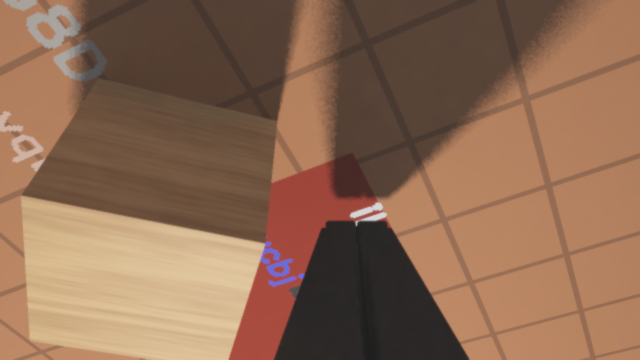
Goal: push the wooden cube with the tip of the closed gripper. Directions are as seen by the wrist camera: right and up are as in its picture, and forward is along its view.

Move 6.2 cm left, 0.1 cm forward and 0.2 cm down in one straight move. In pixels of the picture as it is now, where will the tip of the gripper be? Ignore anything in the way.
(98, 252)

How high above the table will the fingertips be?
1.4 cm

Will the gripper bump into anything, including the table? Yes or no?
Yes
